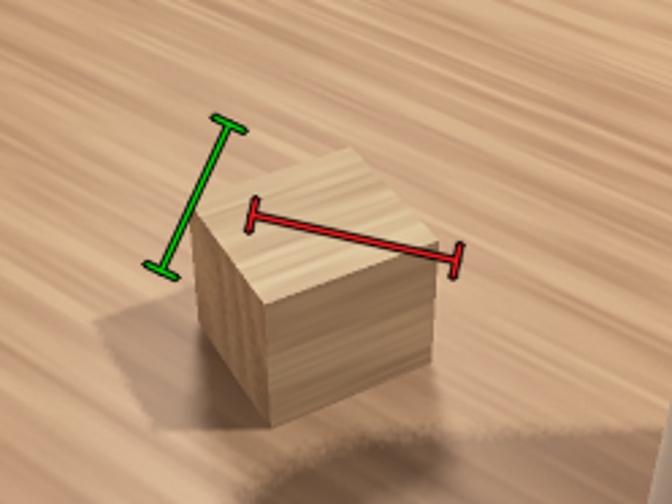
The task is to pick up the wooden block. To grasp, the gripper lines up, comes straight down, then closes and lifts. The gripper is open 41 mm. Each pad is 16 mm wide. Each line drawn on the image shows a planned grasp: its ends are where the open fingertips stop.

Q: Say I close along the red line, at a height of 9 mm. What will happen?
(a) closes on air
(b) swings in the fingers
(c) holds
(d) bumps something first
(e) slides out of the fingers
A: e
